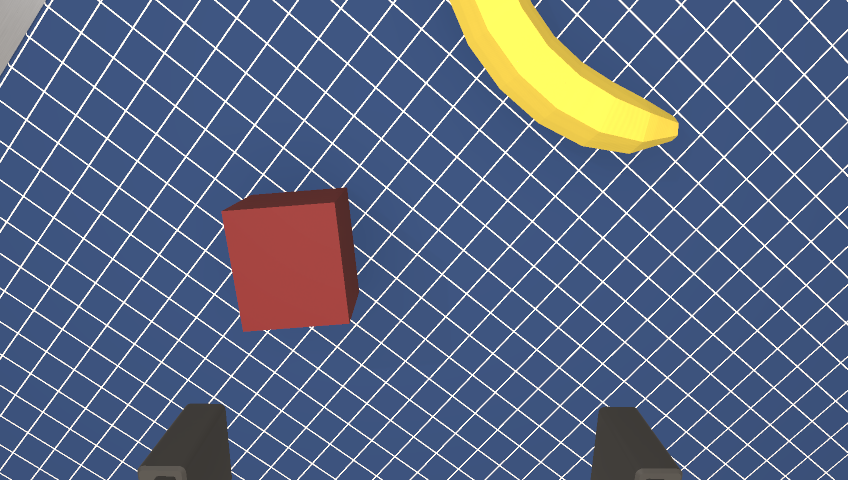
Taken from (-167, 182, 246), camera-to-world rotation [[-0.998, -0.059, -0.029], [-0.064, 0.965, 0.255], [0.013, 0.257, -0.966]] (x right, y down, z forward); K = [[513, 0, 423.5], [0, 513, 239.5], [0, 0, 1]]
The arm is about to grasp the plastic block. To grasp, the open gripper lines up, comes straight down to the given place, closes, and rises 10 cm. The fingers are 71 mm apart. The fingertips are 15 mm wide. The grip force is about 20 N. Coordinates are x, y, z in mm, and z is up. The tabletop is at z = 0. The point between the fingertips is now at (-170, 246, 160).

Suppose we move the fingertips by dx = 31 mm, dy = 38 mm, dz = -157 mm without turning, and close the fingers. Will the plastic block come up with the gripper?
No

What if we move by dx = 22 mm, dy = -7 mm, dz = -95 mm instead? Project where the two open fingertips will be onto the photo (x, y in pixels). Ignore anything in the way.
(258, 258) and (451, 260)

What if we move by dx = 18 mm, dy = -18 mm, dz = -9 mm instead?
(154, 332) and (505, 336)
